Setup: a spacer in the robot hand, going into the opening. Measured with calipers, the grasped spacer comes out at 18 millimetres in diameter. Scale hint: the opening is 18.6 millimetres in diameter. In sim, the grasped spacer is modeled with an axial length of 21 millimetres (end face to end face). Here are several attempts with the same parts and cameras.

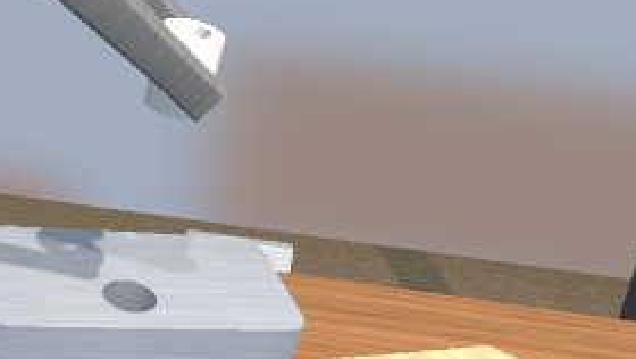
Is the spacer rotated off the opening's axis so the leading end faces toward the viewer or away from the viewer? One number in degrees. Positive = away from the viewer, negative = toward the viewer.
0
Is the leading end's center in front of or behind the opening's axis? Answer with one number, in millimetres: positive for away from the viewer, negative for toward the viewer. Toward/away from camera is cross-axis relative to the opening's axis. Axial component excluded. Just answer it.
0.0
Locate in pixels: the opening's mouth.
(129, 296)
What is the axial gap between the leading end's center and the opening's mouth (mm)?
66.0 mm

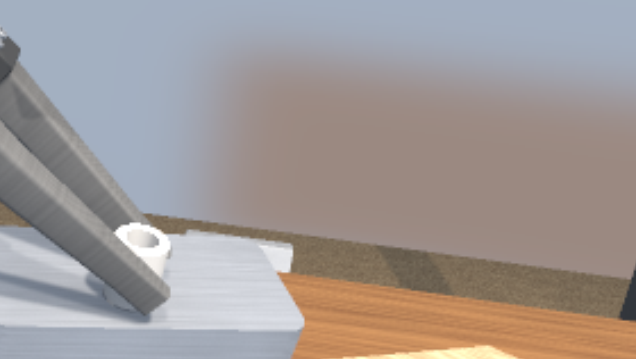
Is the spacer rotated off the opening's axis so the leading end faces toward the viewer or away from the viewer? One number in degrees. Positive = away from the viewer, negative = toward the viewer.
+2
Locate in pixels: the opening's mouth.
(129, 296)
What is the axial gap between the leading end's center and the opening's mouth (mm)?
1.1 mm

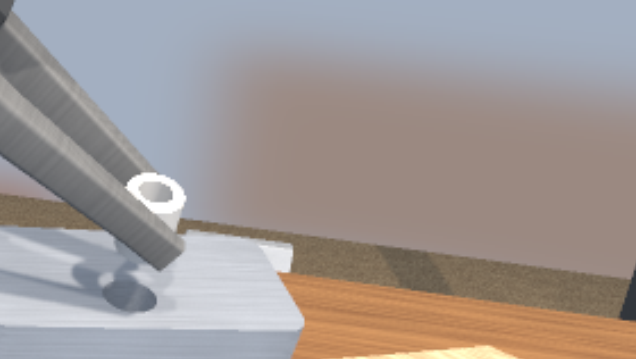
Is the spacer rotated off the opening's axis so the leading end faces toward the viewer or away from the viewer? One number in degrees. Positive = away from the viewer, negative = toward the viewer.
+10
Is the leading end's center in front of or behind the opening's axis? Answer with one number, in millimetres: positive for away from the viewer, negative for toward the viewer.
0.0
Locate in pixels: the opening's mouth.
(129, 296)
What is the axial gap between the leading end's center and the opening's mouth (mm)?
19.7 mm

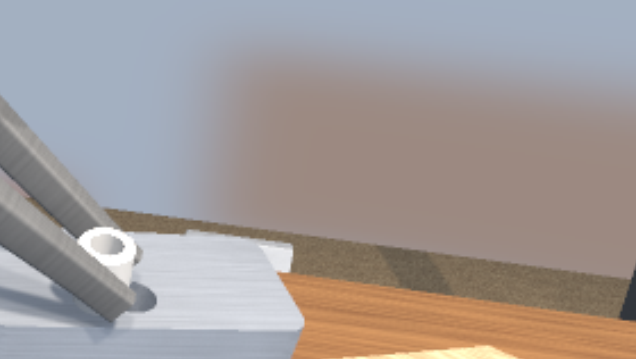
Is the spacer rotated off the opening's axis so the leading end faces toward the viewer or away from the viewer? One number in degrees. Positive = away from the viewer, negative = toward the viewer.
+7
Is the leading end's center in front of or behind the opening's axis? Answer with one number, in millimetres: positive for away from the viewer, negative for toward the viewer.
-6.8
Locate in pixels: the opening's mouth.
(129, 296)
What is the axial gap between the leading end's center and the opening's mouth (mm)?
1.4 mm

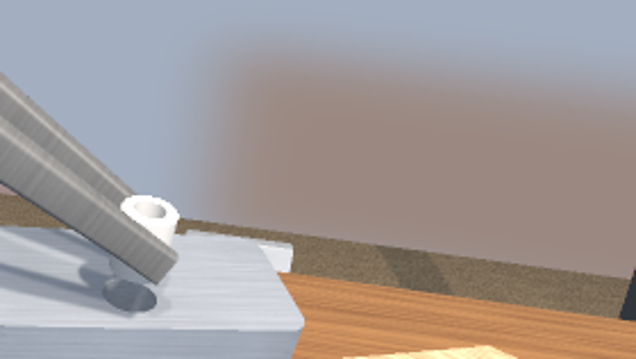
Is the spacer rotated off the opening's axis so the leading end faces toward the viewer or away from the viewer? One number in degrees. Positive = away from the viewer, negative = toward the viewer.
0
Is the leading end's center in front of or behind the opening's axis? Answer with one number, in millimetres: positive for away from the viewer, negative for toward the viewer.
0.0
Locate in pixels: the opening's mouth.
(129, 296)
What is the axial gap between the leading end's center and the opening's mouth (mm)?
11.2 mm

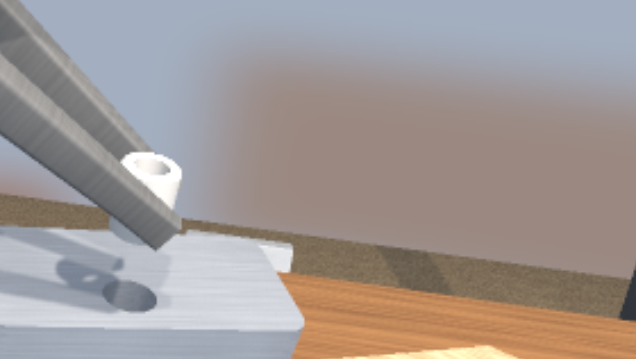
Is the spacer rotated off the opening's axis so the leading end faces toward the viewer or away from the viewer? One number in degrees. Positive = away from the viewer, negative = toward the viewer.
0
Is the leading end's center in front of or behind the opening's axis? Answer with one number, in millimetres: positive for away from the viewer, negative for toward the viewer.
-5.7
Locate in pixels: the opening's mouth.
(129, 296)
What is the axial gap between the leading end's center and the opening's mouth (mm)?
27.9 mm

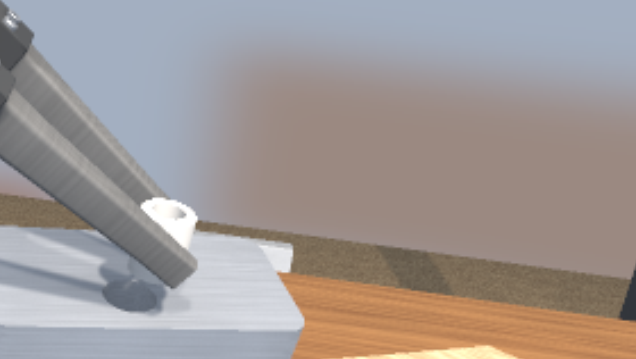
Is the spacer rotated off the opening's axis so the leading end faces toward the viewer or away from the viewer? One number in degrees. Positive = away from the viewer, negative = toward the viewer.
-3
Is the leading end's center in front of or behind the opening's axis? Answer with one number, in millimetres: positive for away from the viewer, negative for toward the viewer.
+3.1
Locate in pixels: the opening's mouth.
(129, 296)
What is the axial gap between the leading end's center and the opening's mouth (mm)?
9.9 mm

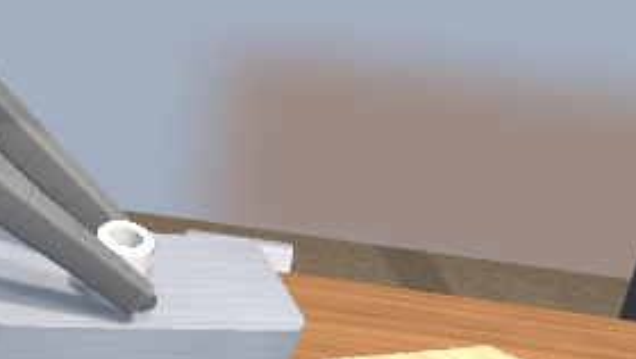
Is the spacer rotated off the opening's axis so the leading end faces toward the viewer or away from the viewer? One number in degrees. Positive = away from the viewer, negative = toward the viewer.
+4
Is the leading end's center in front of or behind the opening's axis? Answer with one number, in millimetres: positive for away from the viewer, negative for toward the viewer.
-1.6
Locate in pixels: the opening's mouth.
(129, 296)
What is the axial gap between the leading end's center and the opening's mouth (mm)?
1.8 mm
